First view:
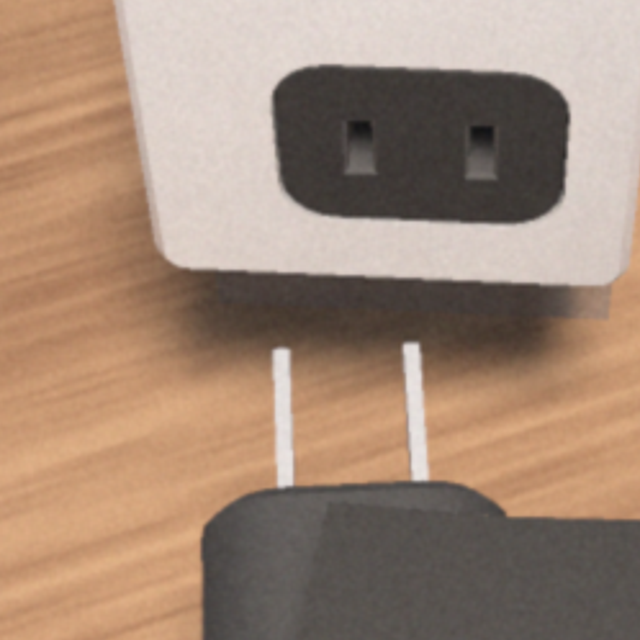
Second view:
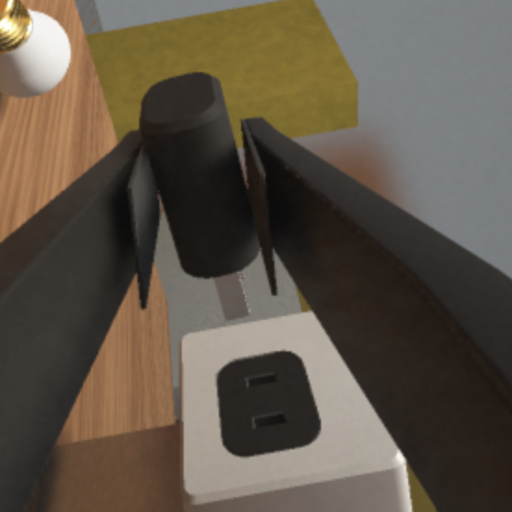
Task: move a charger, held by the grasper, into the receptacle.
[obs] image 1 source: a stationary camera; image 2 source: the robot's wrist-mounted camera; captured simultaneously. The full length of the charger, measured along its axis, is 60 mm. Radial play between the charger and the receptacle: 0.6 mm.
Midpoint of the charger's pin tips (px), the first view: (346, 360)
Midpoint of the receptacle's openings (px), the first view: (420, 150)
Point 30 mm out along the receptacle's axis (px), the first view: (401, 385)
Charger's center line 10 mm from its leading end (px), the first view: (351, 448)
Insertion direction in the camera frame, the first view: [0.06, -0.82, 0.56]
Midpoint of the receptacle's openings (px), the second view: (265, 398)
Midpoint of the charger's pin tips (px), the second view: (235, 298)
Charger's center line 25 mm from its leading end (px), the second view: (213, 218)
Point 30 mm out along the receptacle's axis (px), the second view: (246, 293)
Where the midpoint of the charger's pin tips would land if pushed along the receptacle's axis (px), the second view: (250, 382)
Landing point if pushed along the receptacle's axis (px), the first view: (365, 167)
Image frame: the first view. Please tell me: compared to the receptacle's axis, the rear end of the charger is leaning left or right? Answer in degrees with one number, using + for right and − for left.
7
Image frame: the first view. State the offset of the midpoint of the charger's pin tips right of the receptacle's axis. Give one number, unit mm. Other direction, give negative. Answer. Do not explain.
-5.6
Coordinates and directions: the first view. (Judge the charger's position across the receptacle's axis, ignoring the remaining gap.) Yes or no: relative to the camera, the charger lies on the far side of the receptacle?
Yes
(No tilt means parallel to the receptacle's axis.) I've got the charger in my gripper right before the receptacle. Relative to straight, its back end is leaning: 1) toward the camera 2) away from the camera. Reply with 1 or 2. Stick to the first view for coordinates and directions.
2
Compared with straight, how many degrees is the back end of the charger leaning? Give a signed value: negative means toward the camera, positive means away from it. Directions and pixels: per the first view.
+4°
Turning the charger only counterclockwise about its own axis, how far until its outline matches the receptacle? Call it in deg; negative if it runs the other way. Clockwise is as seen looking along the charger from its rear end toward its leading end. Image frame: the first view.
1
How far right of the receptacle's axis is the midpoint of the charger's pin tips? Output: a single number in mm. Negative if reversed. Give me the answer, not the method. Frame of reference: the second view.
-3.1
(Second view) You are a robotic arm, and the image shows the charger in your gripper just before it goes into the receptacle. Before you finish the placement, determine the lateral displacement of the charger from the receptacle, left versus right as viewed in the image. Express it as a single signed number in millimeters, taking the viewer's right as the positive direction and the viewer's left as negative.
-3.1 mm
